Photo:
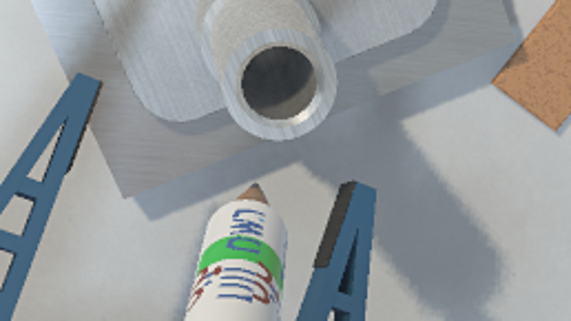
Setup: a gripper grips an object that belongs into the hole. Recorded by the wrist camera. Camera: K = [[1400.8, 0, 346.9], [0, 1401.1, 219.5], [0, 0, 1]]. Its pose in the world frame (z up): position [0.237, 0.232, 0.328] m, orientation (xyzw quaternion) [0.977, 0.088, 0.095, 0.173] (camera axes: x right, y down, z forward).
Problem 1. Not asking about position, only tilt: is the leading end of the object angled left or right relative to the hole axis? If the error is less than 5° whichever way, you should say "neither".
right
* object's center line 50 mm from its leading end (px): (233, 316)
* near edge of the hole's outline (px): (268, 49)
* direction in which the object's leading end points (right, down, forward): [0.00, -0.38, 0.92]

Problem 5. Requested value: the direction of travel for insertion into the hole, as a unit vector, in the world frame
[0.00, 0.00, -1.00]
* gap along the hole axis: 29.9 mm

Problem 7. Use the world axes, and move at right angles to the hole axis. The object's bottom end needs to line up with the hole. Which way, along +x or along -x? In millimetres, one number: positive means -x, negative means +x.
-5.6

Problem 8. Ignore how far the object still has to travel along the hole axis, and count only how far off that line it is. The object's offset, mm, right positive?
-10.1 mm

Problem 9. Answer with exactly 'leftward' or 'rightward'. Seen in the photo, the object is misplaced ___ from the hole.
leftward
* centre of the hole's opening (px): (280, 85)

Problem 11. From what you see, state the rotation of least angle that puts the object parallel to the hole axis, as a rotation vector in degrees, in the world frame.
[-3, 8, 0]
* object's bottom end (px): (255, 186)

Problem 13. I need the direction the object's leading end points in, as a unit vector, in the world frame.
[0.15, 0.06, -0.99]

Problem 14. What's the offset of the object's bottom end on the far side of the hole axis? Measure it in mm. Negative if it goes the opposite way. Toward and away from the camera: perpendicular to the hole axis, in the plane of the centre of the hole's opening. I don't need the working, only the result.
+6.7

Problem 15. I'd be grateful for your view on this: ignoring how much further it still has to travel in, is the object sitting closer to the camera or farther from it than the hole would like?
farther
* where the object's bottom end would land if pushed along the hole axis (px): (240, 134)
